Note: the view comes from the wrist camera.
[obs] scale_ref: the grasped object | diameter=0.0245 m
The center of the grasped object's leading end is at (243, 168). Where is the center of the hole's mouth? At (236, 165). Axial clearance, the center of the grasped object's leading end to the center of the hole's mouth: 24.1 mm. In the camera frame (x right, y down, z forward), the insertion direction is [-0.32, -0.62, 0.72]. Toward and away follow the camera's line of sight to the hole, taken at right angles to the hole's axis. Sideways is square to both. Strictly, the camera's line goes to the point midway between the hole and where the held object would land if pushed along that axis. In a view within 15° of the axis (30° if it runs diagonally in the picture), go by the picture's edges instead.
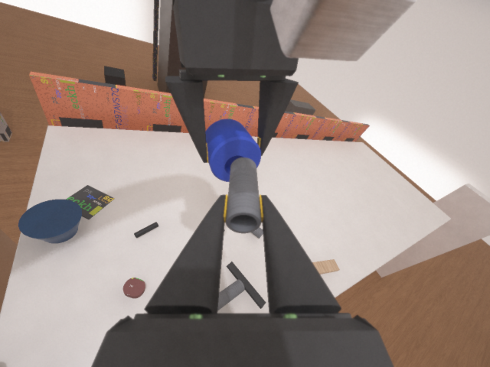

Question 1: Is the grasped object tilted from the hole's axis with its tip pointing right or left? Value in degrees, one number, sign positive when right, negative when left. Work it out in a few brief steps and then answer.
Tip at (243, 168)
50 mm back along its center line: (243, 208)
If it were straight, that would be at (264, 206)
The difference has a component of 19.5 px left
At about 1.35 px/mm, that's 19.5 / 1.35 = 14.4 mm
Its tail end leans asin(14.4 / 50) = 17° that way, so its tip points right
So: 17

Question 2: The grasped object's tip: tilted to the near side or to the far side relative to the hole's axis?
far side

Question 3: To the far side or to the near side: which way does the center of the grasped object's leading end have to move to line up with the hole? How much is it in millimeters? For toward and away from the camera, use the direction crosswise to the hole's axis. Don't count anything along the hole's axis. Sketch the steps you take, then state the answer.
Tip at (243, 168), hole at (236, 165)
Gap along the axis ≈ 24.1 mm
Pushed straight in, it lands at (236, 155)
Its miss has a component of 9.1 px to the near side
Scale that way ≈ 0.77 px/mm
Offset = 9.1 / 0.77 = 11.8 mm
So: 11.8 mm to the far side
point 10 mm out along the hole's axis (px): (238, 171)
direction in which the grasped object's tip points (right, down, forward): [0.00, -0.65, 0.76]
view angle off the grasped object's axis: 36°
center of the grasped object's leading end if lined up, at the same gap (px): (243, 179)
